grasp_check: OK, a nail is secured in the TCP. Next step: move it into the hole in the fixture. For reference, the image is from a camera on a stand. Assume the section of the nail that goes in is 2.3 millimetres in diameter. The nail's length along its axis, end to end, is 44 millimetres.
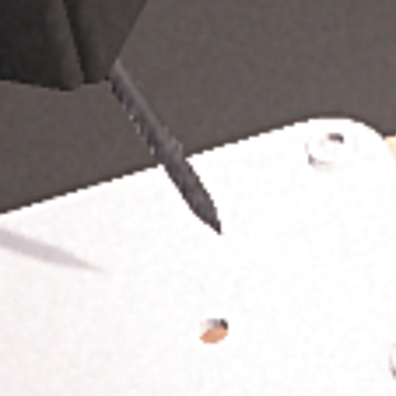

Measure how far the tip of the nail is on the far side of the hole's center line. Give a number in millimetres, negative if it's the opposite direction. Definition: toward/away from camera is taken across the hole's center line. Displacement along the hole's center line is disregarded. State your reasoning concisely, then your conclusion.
Tip at [222, 235], hole at [213, 330]
Gap along the axis ≈ 11.1 mm
Pushed straight in, it lands at [239, 312]
Its miss has a component of 11.4 px away from the camera
Scale that way ≈ 8.41 px/mm
Offset = 11.4 / 8.41 = 1.4 mm
So: 1.4

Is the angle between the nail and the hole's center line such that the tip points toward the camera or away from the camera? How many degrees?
toward, 18°

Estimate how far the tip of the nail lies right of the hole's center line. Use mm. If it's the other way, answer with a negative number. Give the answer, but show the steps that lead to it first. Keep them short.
Tip at [222, 235], hole at [213, 330]
Gap along the axis ≈ 11.1 mm
Pushed straight in, it lands at [239, 312]
Its miss has a component of 30.0 px right
Scale that way ≈ 10.85 px/mm
Offset = 30.0 / 10.85 = 2.8 mm
So: 2.8

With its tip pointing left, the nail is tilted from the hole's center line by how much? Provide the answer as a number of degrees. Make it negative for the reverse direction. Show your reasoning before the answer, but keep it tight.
Tip at [222, 235]
10 mm back along its center line: [168, 153]
If it were straight, that would be at [205, 162]
The difference has a component of 33.5 px left
At about 11.42 px/mm, that's 33.5 / 11.42 = 2.9 mm
Its tail end leans asin(2.9 / 10) = 17° that way, so its tip points right
So: -17
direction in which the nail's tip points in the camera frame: [0.43, 0.78, 0.46]
